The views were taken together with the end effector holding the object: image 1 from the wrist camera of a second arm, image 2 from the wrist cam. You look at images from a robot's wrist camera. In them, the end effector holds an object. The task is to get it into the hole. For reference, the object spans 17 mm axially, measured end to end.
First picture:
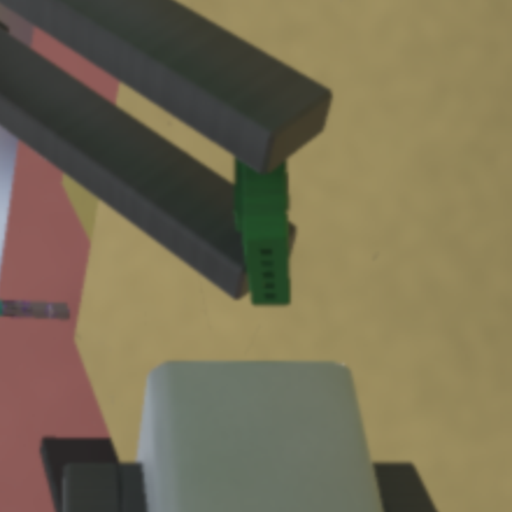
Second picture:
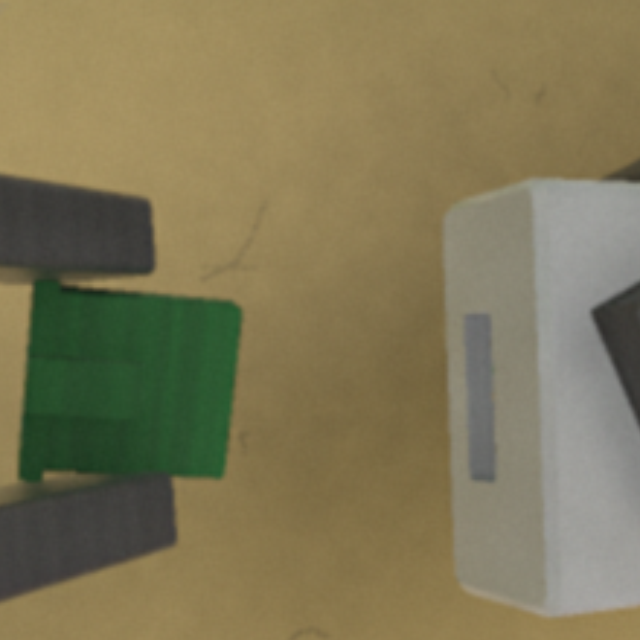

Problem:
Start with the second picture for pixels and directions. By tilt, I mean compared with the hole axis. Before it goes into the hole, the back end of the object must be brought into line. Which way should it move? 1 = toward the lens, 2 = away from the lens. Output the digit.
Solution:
1
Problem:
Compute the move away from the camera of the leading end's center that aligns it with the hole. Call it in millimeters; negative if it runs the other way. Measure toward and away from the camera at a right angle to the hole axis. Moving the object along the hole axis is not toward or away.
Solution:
-5.1
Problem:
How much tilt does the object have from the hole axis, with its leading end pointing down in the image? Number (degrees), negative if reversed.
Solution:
6
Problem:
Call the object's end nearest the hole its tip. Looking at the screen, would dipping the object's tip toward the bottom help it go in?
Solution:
No
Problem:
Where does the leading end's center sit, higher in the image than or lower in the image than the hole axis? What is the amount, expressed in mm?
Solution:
Higher, 1.6 mm
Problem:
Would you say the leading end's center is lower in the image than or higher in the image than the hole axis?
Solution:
Higher
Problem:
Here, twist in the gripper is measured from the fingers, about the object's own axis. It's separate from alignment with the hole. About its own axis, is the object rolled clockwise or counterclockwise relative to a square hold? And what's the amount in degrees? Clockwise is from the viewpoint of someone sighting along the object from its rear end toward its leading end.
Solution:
Clockwise, 12°
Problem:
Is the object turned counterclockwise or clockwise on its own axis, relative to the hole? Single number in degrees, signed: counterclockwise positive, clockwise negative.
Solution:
-12
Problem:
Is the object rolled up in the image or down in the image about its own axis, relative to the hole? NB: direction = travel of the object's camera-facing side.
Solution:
Down
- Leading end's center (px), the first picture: (268, 274)
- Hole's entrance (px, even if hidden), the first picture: (246, 452)
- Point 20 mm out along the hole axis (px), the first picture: (226, 298)
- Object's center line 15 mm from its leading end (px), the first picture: (266, 175)
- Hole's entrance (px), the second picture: (479, 397)
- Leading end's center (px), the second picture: (229, 389)
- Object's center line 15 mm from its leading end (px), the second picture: (54, 377)
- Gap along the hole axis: 22.5 mm
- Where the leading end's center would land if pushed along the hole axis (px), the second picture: (453, 381)
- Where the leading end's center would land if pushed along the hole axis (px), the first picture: (297, 444)
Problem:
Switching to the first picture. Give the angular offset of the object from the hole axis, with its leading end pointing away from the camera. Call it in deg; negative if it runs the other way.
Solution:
4
